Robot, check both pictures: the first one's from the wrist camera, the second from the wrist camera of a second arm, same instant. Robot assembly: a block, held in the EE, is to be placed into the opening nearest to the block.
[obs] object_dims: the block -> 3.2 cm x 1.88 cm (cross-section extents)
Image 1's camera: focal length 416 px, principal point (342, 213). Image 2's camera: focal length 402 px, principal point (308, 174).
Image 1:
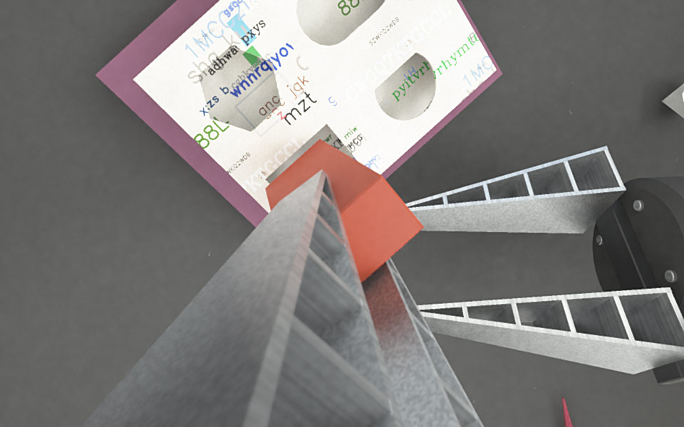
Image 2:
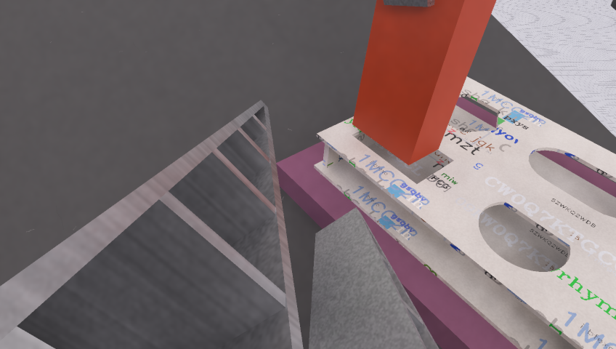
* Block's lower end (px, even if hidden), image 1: (306, 178)
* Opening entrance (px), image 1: (313, 170)
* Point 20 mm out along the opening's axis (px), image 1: (322, 180)
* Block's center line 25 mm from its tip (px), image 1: (315, 191)
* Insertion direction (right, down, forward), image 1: [-0.26, -0.30, 0.92]
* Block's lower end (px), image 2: (394, 137)
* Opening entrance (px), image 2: (401, 147)
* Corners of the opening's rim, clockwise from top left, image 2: (351, 134), (388, 116), (454, 160), (416, 184)
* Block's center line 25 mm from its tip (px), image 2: (409, 84)
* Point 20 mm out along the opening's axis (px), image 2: (412, 107)
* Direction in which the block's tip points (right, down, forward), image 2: [-0.09, 0.74, 0.67]
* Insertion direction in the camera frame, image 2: [-0.05, 0.72, 0.69]
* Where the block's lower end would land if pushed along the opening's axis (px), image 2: (392, 141)
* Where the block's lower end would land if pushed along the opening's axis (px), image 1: (305, 177)
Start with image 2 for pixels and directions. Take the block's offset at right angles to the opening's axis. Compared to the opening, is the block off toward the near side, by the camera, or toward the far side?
Toward the far side, 2 mm.
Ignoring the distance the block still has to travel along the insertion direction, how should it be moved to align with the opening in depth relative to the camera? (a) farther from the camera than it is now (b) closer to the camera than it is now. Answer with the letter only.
b
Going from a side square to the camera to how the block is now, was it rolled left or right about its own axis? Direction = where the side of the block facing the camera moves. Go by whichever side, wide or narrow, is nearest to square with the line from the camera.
Left
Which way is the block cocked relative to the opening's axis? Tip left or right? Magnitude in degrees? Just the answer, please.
1° left
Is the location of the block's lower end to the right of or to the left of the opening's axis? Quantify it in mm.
4 mm left
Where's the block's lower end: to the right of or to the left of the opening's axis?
Left
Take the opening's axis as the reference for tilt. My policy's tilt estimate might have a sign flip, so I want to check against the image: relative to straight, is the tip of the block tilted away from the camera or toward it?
The tip is tilted toward the camera.
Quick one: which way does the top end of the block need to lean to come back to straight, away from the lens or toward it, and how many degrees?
Toward the lens, 3°
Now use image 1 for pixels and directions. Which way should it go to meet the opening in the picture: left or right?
Right
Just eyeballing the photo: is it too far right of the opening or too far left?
It's too far left.
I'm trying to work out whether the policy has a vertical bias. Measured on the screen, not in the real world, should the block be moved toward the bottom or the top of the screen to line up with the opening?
Top
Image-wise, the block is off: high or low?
Low
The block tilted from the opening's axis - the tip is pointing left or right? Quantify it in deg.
2° right
